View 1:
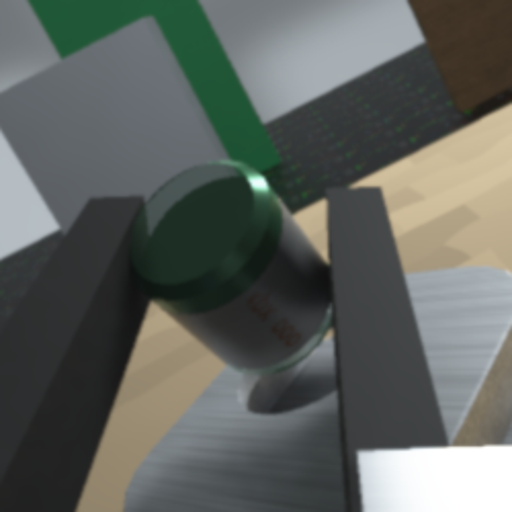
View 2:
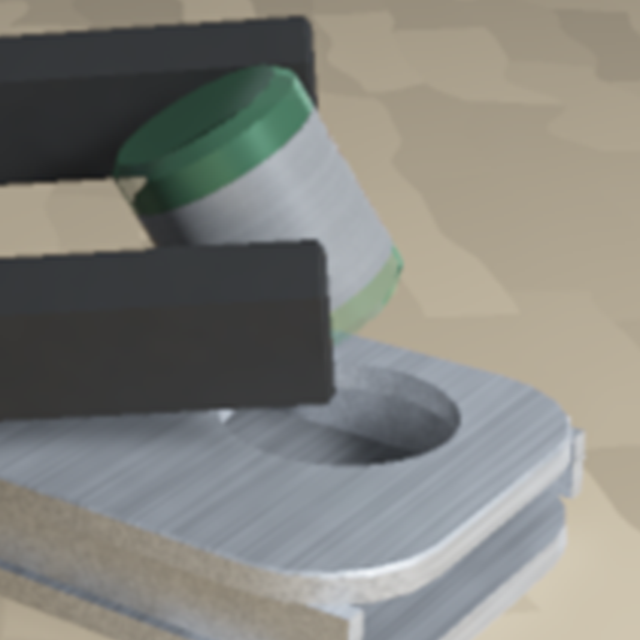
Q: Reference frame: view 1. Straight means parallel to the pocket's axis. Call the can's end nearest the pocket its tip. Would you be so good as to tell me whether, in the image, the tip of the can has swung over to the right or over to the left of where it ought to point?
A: It has swung 9° over to the right.
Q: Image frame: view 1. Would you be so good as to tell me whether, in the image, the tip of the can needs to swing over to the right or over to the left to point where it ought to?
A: It needs to swing 9° over to the left.
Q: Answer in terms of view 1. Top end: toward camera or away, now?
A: toward
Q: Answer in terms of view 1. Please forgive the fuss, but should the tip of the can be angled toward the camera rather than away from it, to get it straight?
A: Yes
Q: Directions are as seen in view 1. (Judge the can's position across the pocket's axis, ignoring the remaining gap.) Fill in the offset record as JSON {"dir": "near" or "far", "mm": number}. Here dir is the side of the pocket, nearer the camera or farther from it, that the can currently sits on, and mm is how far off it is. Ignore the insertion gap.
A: {"dir": "near", "mm": 2.9}
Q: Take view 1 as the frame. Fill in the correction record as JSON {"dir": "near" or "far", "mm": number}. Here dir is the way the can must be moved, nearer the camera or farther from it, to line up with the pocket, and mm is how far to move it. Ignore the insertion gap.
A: {"dir": "far", "mm": 2.9}
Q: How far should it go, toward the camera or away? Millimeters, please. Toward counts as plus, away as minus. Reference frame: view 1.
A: -2.9 mm
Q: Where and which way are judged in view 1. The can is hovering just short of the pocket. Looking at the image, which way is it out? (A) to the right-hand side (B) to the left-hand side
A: B
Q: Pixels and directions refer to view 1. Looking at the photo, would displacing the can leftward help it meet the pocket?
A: No
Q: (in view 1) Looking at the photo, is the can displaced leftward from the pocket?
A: Yes
